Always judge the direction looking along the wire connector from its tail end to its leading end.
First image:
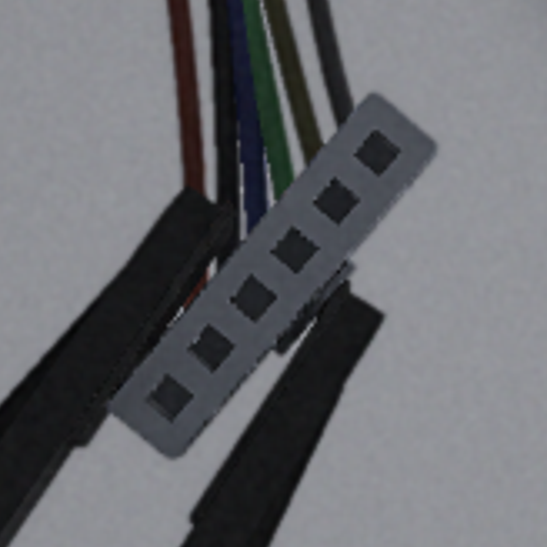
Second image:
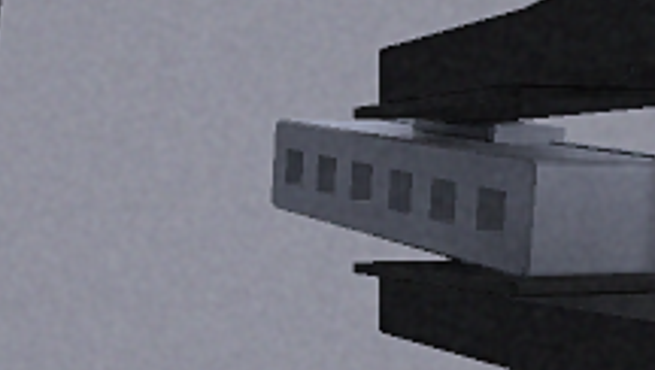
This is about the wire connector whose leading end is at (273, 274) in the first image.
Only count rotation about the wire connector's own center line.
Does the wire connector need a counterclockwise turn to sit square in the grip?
no
